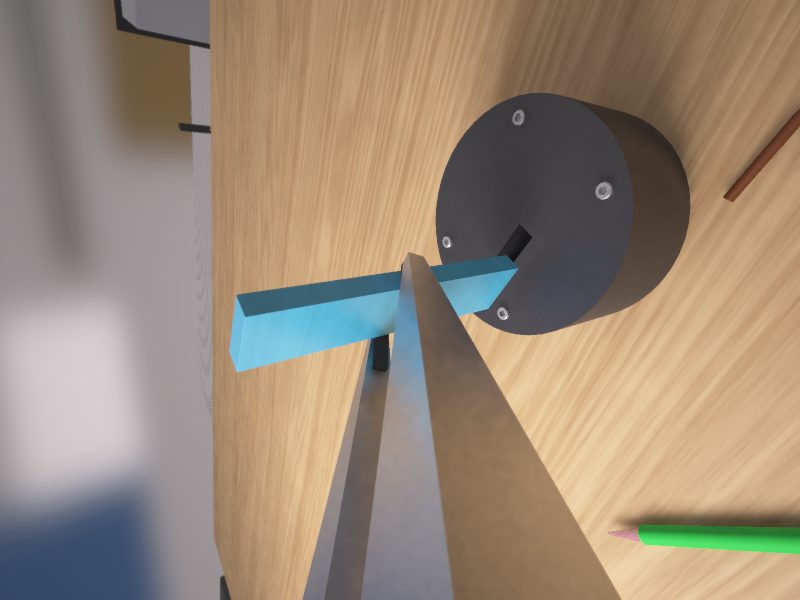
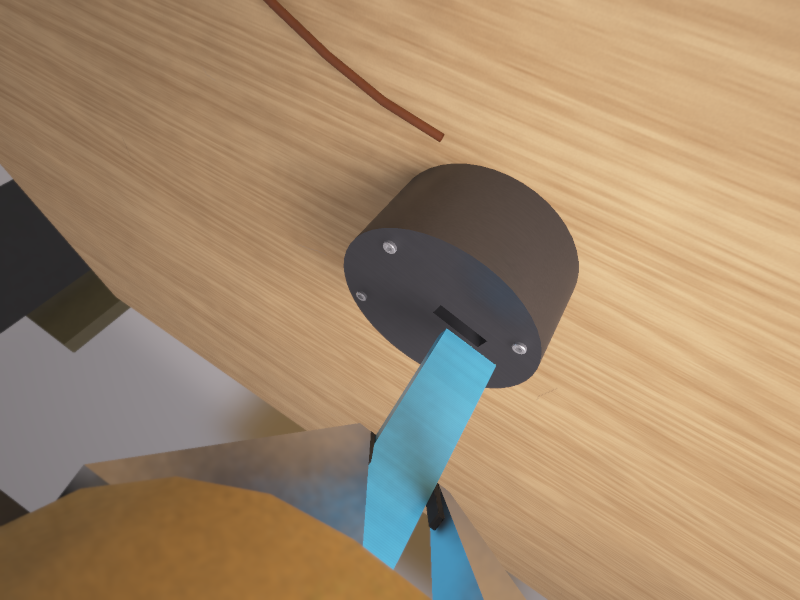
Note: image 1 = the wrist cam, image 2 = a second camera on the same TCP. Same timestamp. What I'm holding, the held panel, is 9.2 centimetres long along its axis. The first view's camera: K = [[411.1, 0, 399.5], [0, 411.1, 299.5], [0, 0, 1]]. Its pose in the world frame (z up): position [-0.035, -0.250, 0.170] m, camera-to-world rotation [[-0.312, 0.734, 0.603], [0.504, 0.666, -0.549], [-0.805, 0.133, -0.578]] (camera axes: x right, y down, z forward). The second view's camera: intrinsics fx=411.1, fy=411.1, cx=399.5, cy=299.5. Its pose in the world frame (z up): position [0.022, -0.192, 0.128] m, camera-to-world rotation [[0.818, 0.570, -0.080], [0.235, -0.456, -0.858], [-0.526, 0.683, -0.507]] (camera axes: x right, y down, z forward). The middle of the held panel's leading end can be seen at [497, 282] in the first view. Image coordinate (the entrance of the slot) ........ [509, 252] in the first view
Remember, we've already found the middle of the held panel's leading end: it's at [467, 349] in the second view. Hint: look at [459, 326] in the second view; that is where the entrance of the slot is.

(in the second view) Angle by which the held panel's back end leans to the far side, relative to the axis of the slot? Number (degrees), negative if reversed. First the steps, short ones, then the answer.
If it were straight, the held panel would be seen about 60° from end-on
It's seen about 59° from end-on
Its back end leans 60 - 59 = 1° to the near side, so its leading end points to the far side
So: -1
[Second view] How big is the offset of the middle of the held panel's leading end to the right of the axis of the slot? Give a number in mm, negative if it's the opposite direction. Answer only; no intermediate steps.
+6.7
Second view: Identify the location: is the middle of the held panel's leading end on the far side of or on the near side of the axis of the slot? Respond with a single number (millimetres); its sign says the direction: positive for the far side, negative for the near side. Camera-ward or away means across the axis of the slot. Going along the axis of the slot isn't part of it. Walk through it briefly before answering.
The second view: leading end at [467, 349], slot at [459, 326]
The first view: leading end at [497, 282], slot at [509, 252]
Let g be the gap along the axis, d the offset away from the second view's camera, and s the offset to the right in the second view
s ≈ 6.7 mm
In the second view it looks 5.4 mm out along the axis: 0.85 g + 0.53 d - 0.01 s = 5.4
In the first view it looks 10.4 mm across the axis (down is positive): -0.57 d + 0.82 s = 10.4
Solving: g = 11.8 mm, d = -8.6 mm
So: -8.6
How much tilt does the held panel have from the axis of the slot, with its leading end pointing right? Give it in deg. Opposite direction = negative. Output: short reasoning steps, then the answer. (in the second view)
Leading end at [467, 349]
50 mm back along its center line: [393, 479]
If it were straight, that would be at [390, 478]
The difference has a component of 3.0 px right
At about 3.56 px/mm, that's 3.0 / 3.56 = 0.8 mm
Its back end leans asin(0.8 / 50) = 1° that way, so its leading end points left
So: -1
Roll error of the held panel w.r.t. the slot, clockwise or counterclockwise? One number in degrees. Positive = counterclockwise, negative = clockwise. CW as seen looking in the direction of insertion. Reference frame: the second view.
+1
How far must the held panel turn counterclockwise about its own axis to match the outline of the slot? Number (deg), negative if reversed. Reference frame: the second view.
-1
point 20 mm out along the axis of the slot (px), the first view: [473, 256]
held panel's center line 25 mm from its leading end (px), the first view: [447, 293]
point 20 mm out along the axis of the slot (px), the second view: [434, 366]
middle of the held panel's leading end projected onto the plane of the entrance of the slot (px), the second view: [481, 325]
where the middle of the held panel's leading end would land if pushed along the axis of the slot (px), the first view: [518, 279]
